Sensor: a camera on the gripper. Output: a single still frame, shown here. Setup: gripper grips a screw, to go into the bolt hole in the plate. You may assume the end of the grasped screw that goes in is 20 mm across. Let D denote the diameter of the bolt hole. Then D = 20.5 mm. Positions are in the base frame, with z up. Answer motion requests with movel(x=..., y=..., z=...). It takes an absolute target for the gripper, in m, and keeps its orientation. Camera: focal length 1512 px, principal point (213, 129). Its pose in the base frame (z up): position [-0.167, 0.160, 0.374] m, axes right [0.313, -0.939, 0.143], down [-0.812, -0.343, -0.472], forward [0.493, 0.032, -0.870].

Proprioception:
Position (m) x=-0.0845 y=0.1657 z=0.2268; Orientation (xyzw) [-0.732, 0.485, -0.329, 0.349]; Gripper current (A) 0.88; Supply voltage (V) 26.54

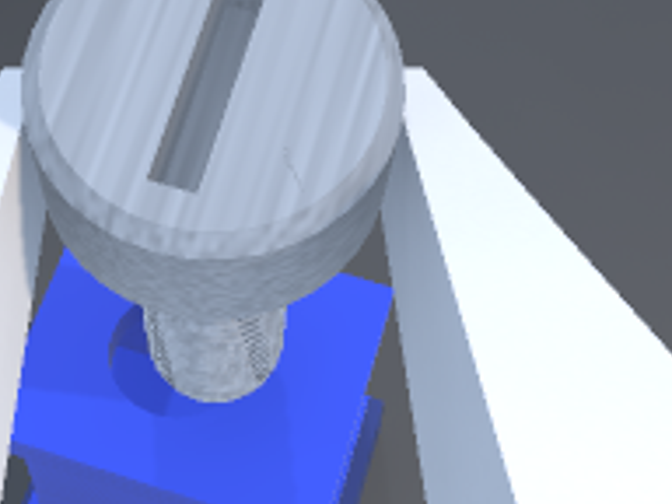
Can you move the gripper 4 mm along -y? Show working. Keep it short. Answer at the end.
Now at x=-0.0845 y=0.1657 z=0.2268
Move by x=0.0000 y=-0.0040 z=0.0000
x: -0.0845 + 0.0000 = -0.0845
y: 0.1657 - 0.0040 = 0.1617
z: 0.2268 + 0.0000 = 0.2268
So: movel(x=-0.0845, y=0.1617, z=0.2268)
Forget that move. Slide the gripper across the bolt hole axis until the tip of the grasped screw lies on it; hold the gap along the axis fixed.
movel(x=-0.0864, y=0.1711, z=0.2260)
